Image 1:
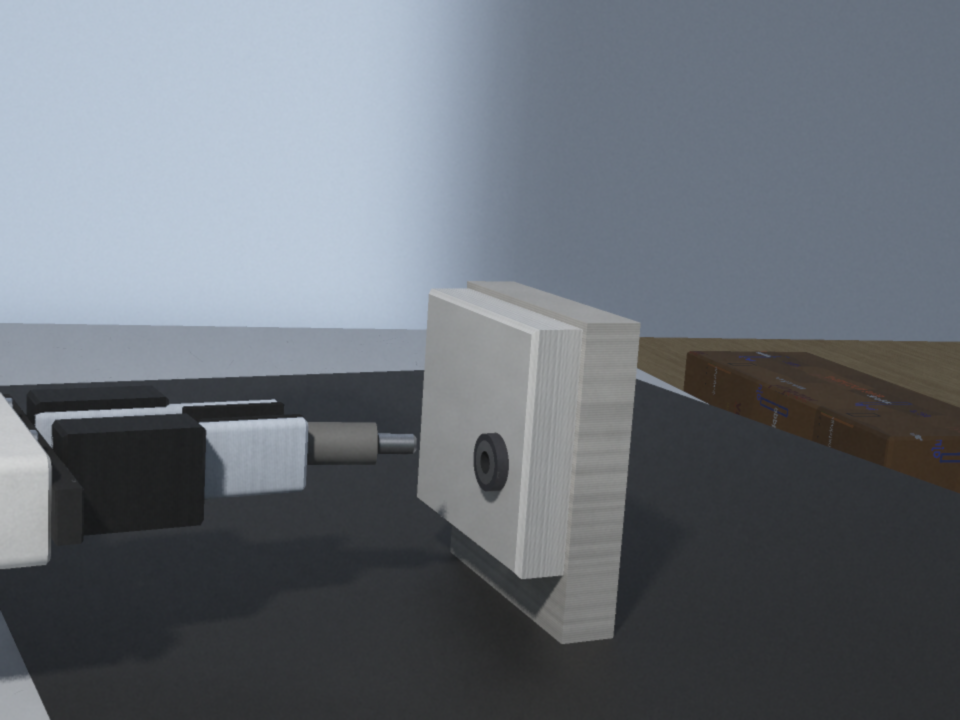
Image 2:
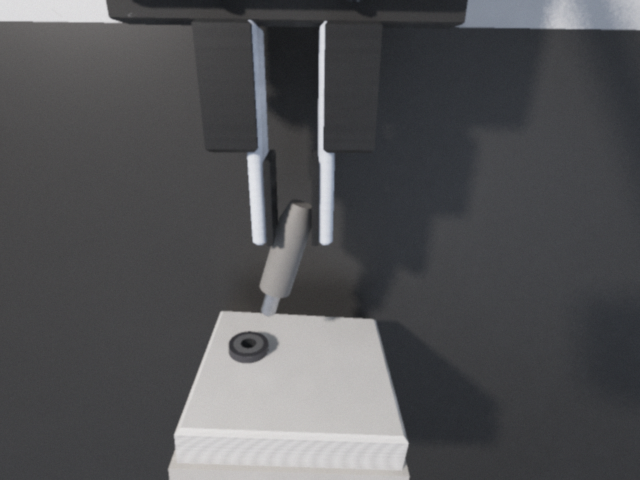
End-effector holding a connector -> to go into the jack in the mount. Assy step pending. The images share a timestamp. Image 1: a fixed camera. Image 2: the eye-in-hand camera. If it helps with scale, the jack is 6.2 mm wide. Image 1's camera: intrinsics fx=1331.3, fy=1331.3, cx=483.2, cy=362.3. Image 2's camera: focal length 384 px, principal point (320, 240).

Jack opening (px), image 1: (485, 462)
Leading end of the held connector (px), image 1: (415, 444)
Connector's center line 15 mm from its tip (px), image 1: (360, 443)
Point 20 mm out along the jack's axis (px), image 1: (416, 466)
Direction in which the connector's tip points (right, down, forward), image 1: [0.98, 0.02, 0.20]
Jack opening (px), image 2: (248, 343)
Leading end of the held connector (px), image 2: (267, 313)
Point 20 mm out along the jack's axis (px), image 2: (248, 300)
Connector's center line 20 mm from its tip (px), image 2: (281, 267)
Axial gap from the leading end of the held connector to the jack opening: 17 mm
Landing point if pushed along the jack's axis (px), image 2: (266, 350)
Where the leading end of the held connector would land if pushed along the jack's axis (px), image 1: (474, 441)
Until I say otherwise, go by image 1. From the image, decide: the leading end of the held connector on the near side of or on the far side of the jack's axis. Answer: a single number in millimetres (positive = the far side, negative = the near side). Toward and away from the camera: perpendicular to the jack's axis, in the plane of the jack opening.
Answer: 6
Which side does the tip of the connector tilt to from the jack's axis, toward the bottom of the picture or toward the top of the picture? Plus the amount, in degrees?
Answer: 3° down
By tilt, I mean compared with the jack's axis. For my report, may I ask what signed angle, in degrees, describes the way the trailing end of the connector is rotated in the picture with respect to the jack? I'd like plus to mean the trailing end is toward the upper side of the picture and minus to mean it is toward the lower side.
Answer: +3°
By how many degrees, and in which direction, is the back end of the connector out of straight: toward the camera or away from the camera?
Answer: 13°, away from the camera
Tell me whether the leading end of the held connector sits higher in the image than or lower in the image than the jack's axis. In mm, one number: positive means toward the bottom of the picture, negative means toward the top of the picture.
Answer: -6
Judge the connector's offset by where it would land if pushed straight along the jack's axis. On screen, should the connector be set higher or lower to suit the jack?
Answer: lower
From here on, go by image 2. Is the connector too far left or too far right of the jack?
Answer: right
